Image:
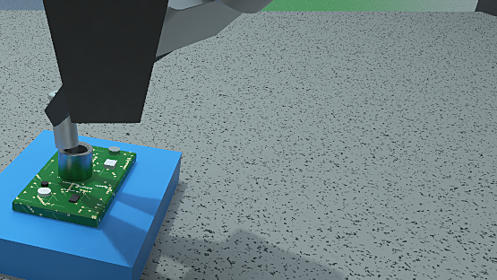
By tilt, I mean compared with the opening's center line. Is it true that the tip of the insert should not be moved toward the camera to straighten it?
Yes
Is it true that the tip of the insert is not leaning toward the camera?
No
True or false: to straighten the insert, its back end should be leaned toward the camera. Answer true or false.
true
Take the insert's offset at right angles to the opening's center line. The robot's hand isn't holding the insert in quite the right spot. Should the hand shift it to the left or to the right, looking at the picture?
It should shift it to the right.
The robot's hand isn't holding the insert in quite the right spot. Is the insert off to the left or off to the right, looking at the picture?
It's off to the left.
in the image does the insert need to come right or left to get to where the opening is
right
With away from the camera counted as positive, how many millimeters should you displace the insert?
5 mm
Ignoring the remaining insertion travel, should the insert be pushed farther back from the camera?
Yes.
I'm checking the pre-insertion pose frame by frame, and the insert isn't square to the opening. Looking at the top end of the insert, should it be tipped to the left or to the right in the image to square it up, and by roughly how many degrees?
To the right, about 8°
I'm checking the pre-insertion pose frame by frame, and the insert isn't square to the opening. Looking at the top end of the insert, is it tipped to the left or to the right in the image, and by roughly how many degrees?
To the left, about 8°
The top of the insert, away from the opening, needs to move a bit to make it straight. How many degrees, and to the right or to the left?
8° to the right
